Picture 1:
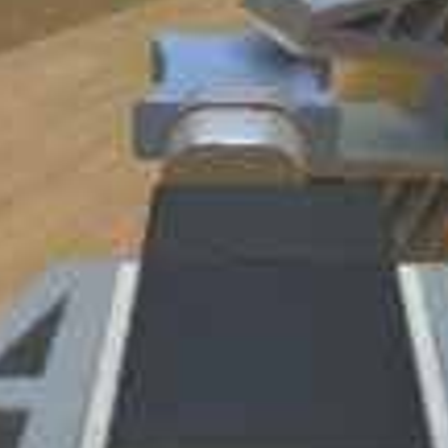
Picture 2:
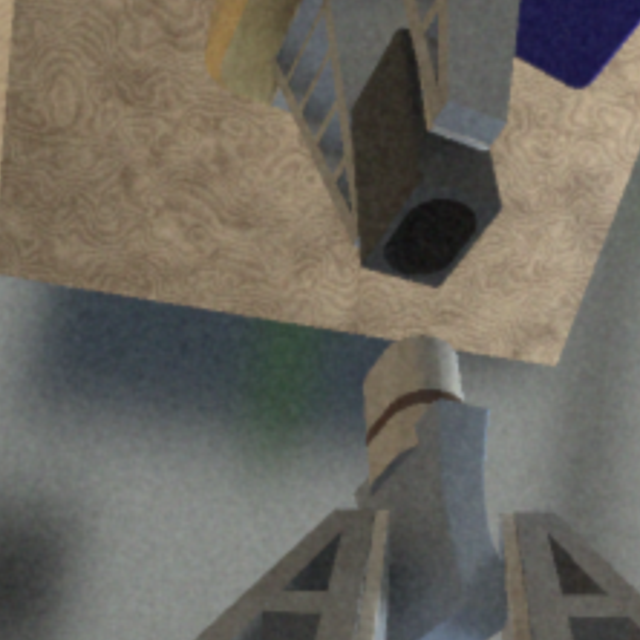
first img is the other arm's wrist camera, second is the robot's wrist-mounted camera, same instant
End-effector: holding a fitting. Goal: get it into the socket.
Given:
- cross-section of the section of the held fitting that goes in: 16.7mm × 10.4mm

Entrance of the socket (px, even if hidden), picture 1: [267, 254]
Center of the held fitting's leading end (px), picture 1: [233, 182]
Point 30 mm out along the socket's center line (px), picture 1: [266, 127]
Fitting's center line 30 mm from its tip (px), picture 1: [240, 85]
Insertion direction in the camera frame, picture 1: [-0.03, 0.24, -0.97]
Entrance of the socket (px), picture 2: [429, 239]
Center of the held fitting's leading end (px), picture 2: [408, 368]
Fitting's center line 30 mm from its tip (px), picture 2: [430, 572]
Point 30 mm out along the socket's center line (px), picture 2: [450, 398]
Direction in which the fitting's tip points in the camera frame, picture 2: [-0.11, -0.75, 0.65]
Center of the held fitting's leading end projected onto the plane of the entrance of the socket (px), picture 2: [396, 247]
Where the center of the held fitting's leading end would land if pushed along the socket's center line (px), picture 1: [227, 290]
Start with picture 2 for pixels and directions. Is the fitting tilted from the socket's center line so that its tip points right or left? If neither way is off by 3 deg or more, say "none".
none
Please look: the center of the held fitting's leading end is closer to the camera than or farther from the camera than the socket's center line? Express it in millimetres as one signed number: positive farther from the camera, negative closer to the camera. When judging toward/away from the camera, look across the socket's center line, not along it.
+1
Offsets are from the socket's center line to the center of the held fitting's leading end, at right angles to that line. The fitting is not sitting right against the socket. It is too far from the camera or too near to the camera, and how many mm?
Too far from the camera, by 1 mm.
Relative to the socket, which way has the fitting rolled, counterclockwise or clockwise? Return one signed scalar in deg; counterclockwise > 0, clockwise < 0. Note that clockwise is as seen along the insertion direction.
+1
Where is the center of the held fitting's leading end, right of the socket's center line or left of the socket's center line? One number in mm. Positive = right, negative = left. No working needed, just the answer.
-5
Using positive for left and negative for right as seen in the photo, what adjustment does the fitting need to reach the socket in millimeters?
-5 mm
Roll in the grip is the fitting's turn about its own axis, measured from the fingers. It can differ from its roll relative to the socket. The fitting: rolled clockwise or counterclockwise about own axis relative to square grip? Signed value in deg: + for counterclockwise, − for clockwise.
-28
